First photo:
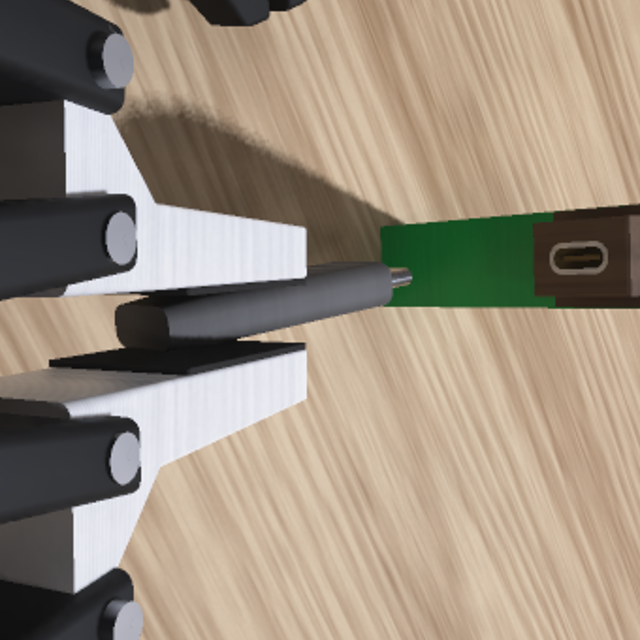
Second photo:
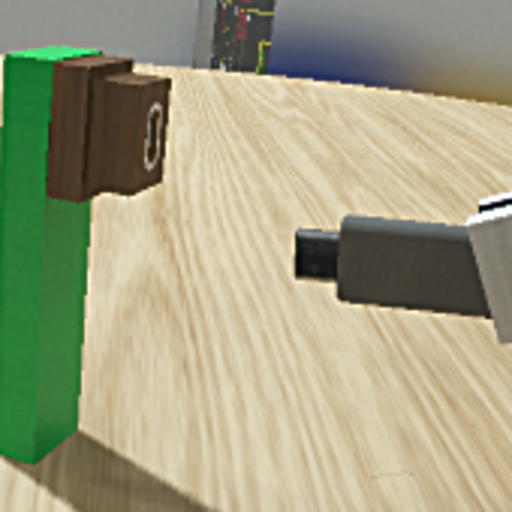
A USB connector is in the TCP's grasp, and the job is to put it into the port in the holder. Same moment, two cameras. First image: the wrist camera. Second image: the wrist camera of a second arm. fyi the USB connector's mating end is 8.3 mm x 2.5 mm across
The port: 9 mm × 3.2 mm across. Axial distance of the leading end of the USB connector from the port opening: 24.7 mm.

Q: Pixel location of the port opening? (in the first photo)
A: [578, 258]

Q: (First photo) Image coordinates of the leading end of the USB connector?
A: [391, 276]

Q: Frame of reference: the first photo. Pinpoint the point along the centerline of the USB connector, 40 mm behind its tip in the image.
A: [179, 319]

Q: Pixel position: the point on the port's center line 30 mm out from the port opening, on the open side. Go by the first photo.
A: [436, 261]

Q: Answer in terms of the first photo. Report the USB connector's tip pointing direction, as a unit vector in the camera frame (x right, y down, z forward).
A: [0.76, -0.16, 0.63]

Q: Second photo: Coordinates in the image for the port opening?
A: [153, 136]

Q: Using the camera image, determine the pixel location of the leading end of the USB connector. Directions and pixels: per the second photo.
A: [295, 253]

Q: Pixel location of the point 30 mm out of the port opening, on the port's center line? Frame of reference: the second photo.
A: [338, 171]

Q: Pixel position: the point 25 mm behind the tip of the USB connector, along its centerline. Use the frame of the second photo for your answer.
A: [457, 270]

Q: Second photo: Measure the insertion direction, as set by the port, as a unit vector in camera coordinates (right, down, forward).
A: [-0.91, -0.25, 0.34]

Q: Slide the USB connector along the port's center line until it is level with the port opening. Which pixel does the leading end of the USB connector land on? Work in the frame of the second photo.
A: [150, 222]

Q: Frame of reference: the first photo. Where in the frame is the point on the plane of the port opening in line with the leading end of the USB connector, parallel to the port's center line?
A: [504, 272]

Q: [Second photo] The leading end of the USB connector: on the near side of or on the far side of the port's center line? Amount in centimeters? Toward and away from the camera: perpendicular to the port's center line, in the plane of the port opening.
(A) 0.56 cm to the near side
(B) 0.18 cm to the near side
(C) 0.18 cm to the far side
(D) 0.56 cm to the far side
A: D

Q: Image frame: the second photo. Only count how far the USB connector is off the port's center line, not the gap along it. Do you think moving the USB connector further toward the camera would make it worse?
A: No

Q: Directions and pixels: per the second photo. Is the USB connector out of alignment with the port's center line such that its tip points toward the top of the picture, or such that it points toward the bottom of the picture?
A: Down

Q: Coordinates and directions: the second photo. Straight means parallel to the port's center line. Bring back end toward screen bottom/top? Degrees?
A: Toward screen bottom, 7.1°

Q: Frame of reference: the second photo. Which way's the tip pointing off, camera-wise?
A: Toward the camera.

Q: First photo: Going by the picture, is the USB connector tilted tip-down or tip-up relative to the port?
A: tip-up
